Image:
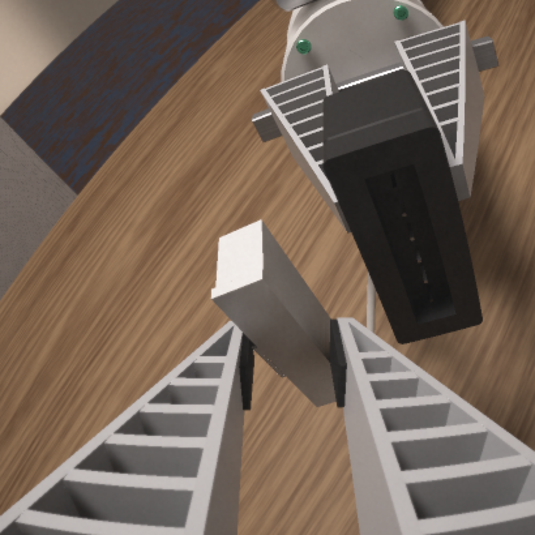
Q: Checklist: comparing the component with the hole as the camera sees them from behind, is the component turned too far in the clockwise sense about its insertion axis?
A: No
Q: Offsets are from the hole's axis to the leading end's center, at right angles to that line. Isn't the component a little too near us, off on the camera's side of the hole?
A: No
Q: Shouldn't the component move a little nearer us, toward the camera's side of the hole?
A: Yes
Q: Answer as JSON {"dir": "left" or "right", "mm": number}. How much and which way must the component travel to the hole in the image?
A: {"dir": "right", "mm": 25.4}
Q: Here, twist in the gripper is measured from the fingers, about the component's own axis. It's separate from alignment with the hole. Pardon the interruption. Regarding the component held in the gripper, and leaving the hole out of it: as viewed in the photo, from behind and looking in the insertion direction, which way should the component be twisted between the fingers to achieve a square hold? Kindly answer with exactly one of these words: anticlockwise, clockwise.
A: clockwise
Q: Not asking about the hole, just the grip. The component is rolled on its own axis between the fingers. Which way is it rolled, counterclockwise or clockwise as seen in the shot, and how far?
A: Counterclockwise, 25.5°
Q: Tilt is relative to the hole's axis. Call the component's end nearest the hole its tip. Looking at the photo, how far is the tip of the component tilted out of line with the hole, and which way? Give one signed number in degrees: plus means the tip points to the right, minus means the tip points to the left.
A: -6.6°
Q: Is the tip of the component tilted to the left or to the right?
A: The tip is tilted to the left.
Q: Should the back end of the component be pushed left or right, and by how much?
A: Left, 6.6°
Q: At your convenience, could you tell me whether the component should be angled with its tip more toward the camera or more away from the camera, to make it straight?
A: Away
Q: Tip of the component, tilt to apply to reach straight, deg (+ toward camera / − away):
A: -3.8°
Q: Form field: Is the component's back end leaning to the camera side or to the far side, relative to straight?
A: The back end leans 3.8° to the far side.
